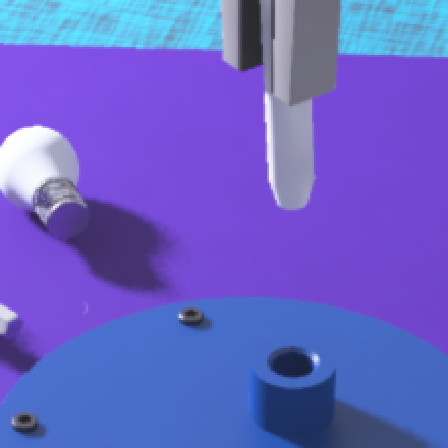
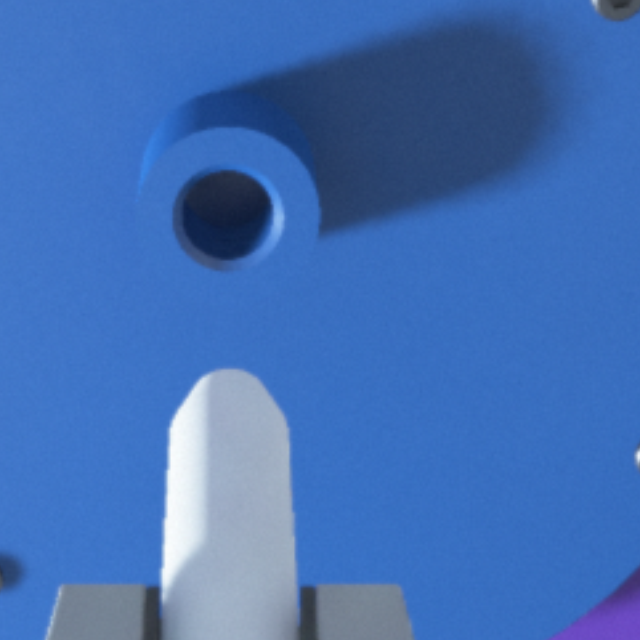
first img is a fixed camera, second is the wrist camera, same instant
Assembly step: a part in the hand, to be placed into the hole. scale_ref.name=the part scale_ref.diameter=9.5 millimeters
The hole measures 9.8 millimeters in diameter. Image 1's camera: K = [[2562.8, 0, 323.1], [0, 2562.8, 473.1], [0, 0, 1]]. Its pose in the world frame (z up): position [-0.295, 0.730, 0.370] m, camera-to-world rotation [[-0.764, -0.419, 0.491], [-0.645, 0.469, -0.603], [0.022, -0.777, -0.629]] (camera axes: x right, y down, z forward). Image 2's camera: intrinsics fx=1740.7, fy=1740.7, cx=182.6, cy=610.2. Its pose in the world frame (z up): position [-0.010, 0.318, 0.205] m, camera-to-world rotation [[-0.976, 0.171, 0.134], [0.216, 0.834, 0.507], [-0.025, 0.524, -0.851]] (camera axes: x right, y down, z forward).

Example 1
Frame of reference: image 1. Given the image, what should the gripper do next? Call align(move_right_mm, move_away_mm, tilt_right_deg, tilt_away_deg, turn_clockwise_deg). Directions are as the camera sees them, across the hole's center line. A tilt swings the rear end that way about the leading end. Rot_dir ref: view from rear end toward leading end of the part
align(0.7, 0.9, 3, 2, 0)
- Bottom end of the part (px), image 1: (292, 200)
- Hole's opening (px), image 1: (293, 361)
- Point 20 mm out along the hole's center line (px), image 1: (294, 288)
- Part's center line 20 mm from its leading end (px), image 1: (289, 122)
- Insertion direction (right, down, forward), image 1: [-0.02, 0.78, 0.63]
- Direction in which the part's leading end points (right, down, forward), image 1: [0.03, 0.75, 0.66]
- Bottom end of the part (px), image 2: (229, 403)
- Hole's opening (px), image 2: (227, 218)
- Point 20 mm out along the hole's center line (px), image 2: (227, 288)
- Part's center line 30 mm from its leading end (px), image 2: (229, 610)
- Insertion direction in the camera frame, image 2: [0.02, -0.52, 0.85]
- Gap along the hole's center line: 43 mm
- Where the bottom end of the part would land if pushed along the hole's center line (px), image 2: (230, 229)
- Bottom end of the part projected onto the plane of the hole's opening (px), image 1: (289, 364)
